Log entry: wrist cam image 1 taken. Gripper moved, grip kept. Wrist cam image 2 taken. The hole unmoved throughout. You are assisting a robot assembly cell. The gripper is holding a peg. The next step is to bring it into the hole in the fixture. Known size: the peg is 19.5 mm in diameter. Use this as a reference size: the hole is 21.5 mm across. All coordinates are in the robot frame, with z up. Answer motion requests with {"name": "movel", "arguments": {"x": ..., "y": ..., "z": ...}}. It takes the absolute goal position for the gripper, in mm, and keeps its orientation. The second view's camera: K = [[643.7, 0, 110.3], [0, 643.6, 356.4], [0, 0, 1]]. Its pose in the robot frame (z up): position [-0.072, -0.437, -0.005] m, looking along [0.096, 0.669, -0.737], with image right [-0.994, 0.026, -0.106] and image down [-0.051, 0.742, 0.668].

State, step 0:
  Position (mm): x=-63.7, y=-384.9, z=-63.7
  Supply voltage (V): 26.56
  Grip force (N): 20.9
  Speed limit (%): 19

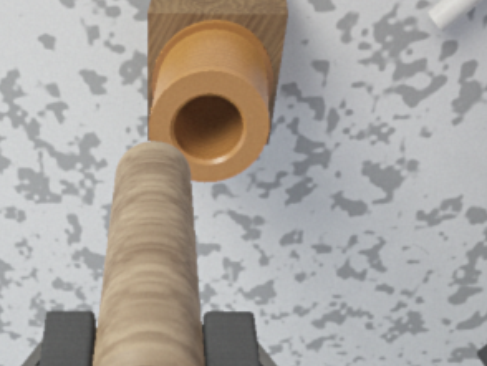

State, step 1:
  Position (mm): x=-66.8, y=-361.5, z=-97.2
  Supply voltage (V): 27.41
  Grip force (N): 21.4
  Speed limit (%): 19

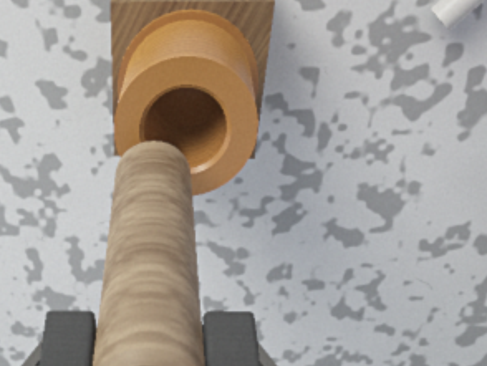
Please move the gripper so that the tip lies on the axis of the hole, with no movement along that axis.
{"name": "movel", "arguments": {"x": -74.4, "y": -370.0, "z": -97.2}}
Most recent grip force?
21.4 N
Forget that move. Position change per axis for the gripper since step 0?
x=-3.1, y=23.4, z=-33.5
